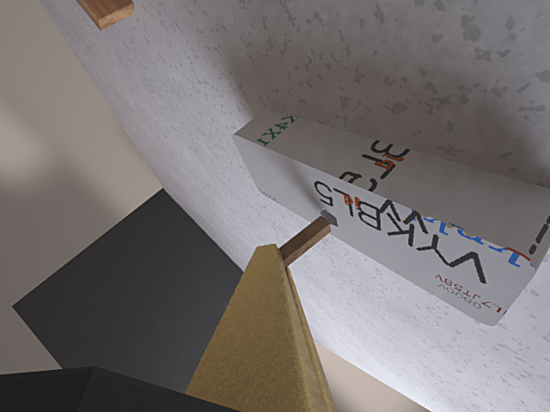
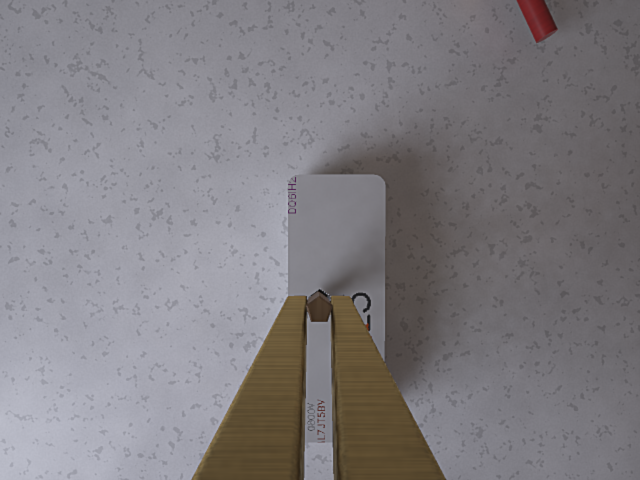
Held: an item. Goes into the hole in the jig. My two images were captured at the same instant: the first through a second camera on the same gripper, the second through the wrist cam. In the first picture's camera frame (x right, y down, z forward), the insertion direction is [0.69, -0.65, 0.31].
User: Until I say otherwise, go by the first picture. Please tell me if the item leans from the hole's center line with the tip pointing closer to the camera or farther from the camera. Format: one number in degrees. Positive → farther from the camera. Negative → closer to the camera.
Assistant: -4
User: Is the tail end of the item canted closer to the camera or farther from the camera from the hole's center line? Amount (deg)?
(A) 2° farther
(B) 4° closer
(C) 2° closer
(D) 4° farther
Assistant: D
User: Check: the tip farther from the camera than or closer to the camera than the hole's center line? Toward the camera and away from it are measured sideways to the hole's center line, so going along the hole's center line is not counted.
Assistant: Farther
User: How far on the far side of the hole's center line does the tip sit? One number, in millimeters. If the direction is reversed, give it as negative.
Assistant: 1
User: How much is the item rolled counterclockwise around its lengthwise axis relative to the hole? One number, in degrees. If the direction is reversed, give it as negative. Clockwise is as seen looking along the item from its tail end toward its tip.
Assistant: 0
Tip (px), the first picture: (325, 222)
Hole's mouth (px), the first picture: (328, 217)
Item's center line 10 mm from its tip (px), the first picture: (303, 239)
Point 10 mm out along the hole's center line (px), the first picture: (310, 237)
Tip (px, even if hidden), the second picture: (318, 301)
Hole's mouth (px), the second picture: (319, 300)
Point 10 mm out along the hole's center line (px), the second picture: (320, 307)
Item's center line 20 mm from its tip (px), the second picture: (318, 305)
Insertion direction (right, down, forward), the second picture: [0.00, -0.02, 1.00]
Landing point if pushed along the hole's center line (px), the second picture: (318, 300)
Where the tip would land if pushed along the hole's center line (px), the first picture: (328, 218)
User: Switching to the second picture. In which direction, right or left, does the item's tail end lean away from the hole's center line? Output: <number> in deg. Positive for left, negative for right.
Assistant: 0
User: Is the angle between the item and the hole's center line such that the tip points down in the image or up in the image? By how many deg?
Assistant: 9° down
